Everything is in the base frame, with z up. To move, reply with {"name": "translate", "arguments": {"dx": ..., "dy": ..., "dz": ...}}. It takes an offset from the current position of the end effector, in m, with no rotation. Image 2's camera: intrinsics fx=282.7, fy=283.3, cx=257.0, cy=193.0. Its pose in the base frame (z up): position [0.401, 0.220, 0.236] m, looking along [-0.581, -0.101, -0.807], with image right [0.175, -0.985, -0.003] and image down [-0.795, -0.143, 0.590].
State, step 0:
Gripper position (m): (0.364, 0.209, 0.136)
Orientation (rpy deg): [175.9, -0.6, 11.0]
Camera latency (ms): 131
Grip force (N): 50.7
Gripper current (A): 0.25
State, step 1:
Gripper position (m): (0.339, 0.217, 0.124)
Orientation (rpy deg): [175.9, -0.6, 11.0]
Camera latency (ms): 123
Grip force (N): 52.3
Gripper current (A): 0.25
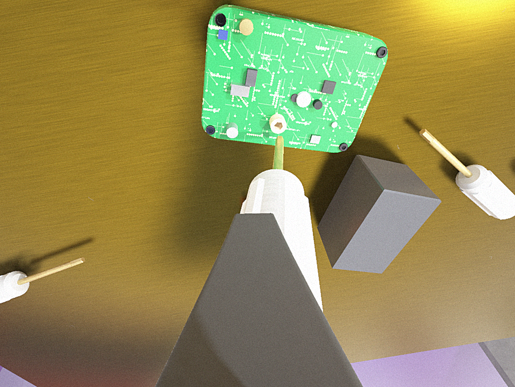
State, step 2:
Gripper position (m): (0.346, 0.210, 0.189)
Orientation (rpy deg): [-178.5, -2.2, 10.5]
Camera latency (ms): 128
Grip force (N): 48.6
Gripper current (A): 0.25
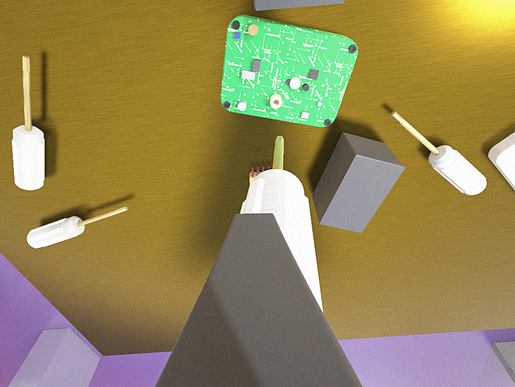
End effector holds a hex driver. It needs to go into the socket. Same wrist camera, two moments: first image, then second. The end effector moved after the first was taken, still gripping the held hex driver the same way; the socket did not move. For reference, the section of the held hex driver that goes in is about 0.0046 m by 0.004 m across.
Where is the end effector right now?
(0.346, 0.210, 0.189)
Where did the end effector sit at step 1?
(0.339, 0.217, 0.124)
